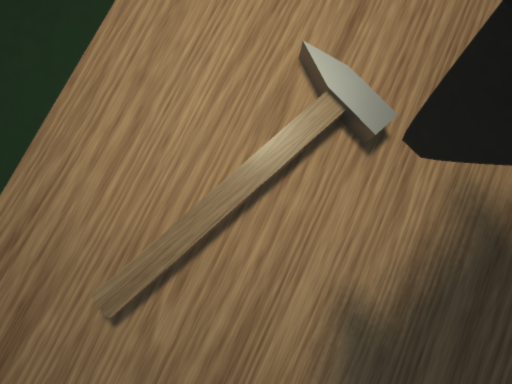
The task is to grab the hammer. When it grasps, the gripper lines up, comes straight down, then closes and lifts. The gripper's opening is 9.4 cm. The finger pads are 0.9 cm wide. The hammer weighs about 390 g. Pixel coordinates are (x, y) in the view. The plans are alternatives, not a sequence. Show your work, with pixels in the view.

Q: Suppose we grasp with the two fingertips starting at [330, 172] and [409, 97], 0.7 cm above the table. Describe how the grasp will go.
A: Way in: clear.
The fingers overlap it by 1.7 cm from their tips.
Width at the pads: 2.4 cm
Once gripped, the pads press on it head-on.
Weight: about 390 g
Center of mass: [330, 111], 4.1 cm horizontally from the middle of where it's gripped
The pads can hold that.
Answer: It's held firmly, and lifts cleanly.

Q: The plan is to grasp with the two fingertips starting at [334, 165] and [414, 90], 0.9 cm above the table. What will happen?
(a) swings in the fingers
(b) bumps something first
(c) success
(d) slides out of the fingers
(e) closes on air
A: Way in: clear.
The fingers overlap it by 1.5 cm from their tips.
Width at the pads: 2.3 cm
Once gripped, the pads press on it head-on.
Weight: about 390 g
Center of mass: [330, 111], 4.0 cm horizontally from the middle of where it's gripped
The pads can hold that.
Answer: c

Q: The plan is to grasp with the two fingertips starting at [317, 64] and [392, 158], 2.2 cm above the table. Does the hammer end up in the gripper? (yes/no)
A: Way in: a finger hits the hammer at [321, 61].
Answer: no
